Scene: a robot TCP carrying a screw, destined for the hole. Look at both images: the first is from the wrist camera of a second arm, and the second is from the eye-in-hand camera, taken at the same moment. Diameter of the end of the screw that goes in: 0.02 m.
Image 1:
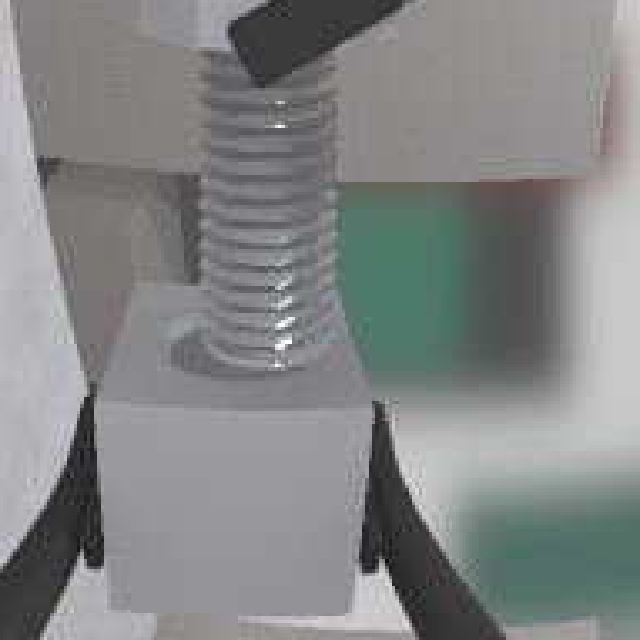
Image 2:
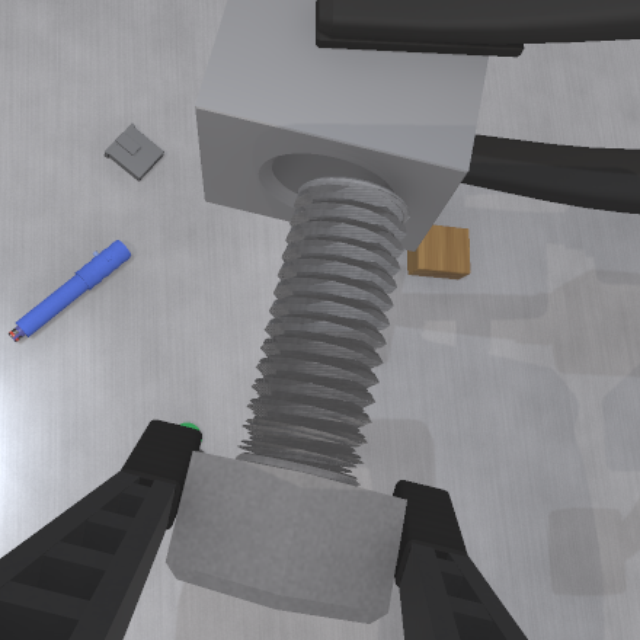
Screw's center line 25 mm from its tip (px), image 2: (324, 341)
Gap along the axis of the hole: 3.0 mm
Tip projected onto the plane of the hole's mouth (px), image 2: (356, 185)
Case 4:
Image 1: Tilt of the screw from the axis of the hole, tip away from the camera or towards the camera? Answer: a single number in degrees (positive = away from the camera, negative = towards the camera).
1
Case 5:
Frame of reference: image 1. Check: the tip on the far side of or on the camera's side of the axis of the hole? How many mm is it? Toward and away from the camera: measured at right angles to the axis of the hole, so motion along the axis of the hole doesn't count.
4.8 mm to the camera's side
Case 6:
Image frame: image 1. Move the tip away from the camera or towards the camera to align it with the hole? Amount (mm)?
4.8 mm away
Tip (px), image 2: (353, 201)
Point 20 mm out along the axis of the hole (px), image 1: (240, 227)
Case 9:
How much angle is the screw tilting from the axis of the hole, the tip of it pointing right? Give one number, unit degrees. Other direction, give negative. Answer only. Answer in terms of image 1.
1
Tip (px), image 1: (267, 340)
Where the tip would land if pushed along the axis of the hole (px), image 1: (266, 357)
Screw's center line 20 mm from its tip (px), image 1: (268, 221)
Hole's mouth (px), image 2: (326, 189)
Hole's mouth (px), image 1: (237, 342)
